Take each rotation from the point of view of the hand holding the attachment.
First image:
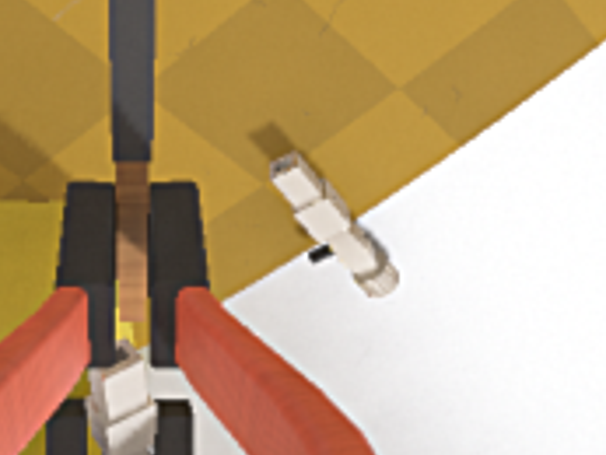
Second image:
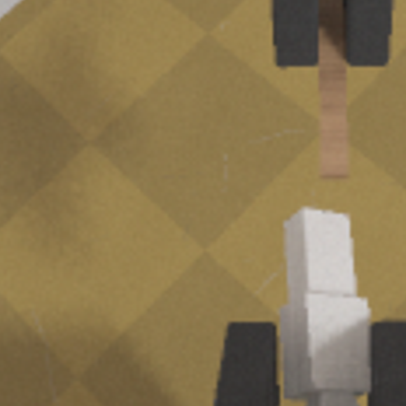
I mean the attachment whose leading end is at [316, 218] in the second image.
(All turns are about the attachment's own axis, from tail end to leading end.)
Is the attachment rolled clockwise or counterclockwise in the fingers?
Clockwise
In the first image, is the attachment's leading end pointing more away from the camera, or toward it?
Toward
